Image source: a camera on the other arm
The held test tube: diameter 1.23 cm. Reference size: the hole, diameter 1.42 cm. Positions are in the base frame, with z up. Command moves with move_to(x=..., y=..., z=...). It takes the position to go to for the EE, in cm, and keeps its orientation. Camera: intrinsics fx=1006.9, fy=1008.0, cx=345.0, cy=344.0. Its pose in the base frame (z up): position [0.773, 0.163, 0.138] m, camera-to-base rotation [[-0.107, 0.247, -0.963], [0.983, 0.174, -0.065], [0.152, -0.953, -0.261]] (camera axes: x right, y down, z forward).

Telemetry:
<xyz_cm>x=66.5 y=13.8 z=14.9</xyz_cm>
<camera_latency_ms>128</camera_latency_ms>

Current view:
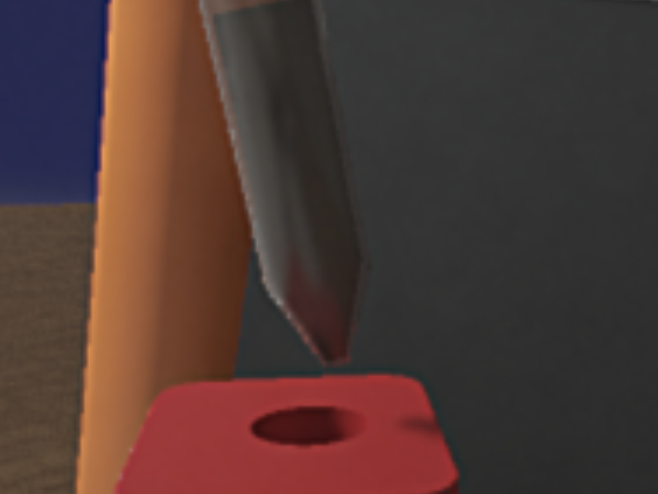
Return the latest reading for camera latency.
128 ms
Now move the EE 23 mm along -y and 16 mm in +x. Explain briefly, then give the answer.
Now at x=66.5 y=13.8 z=14.9
Move by x=1.6 y=-2.3 z=0.0
x: 66.5 + 1.6 = 68.1
y: 13.8 - 2.3 = 11.5
z: 14.9 + 0.0 = 14.9
Answer: move_to(x=68.1, y=11.5, z=14.9)
